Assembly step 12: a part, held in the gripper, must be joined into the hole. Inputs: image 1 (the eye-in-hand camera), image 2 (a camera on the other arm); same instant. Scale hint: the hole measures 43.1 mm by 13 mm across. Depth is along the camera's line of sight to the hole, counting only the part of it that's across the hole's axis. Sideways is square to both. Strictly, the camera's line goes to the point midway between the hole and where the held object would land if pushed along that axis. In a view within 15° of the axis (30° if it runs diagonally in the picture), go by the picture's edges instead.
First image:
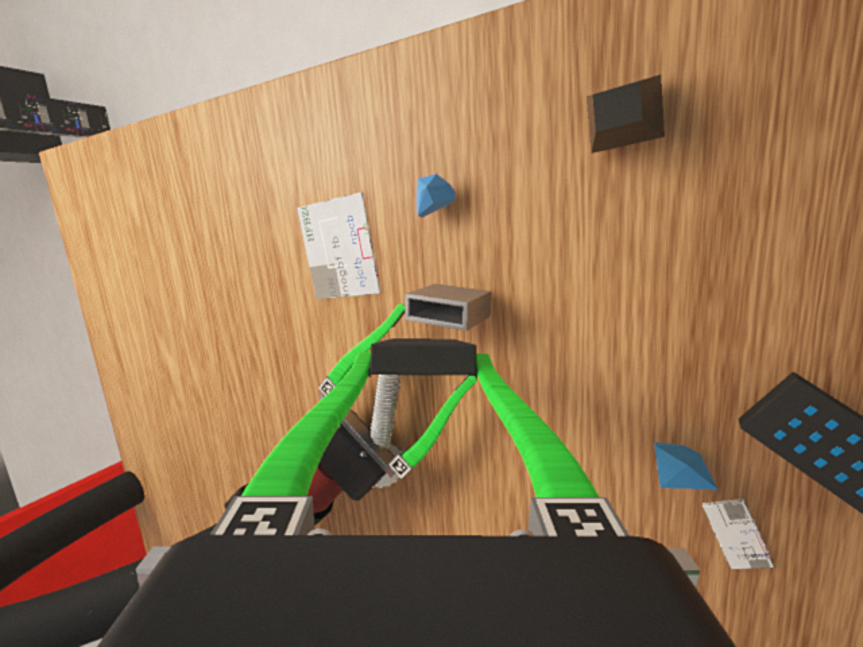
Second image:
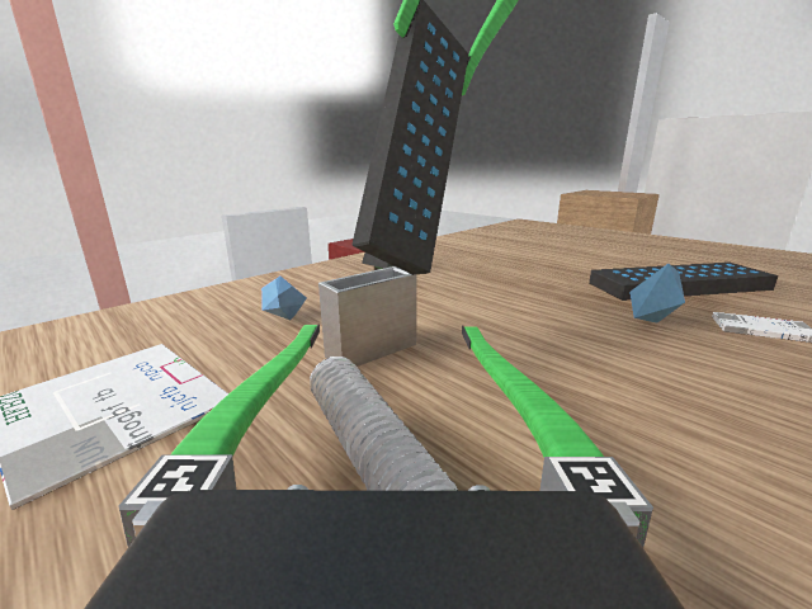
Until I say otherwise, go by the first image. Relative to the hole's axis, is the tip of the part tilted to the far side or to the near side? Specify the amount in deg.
34 degrees to the far side

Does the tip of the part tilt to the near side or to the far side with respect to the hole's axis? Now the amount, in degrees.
34 degrees to the far side

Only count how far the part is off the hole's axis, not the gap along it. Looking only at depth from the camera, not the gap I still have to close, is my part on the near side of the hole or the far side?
It's on the far side.
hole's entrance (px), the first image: (434, 311)
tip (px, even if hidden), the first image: (423, 347)
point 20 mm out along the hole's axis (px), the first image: (420, 318)
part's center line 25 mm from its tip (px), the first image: (423, 348)
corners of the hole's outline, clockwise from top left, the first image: (409, 299), (462, 307), (461, 325), (409, 316)
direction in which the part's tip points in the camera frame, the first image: [-0.02, 0.02, 1.00]
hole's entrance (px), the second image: (369, 277)
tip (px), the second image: (392, 260)
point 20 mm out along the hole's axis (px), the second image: (367, 241)
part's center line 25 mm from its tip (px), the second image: (402, 214)
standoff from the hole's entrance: 14.1 mm
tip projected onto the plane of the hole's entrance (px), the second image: (393, 288)
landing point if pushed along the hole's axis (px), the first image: (433, 341)

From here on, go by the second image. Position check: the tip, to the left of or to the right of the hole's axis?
right
